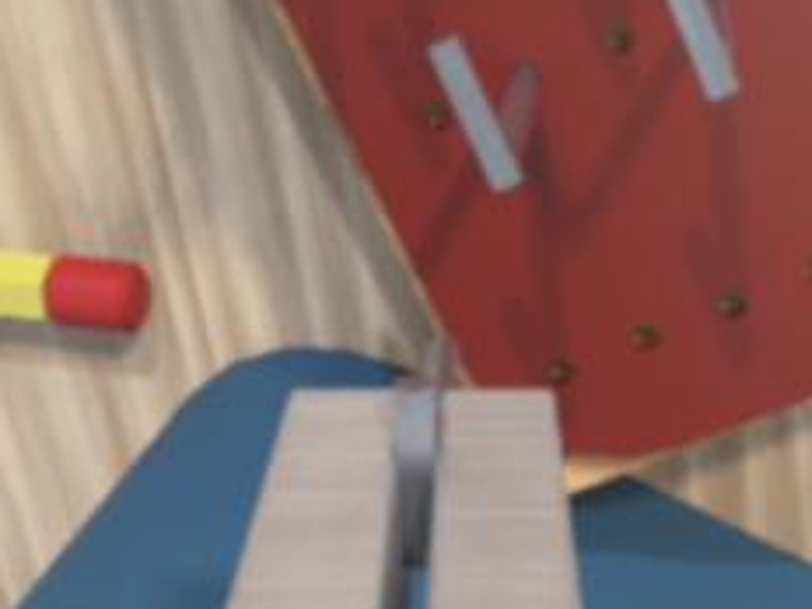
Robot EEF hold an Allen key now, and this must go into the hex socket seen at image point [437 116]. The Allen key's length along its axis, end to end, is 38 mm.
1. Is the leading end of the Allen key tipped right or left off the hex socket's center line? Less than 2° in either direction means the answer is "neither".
Left
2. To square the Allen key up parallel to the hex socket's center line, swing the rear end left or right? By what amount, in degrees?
3° left
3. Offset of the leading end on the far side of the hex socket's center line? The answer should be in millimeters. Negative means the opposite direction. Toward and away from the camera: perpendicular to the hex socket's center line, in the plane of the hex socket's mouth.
7.2
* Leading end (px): [443, 350]
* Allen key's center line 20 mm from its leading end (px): [431, 444]
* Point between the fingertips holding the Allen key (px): [426, 493]
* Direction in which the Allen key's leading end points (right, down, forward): [0.00, -0.47, 0.88]
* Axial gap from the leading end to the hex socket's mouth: 44.2 mm
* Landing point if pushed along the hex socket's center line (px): [485, 200]
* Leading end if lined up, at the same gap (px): [382, 251]
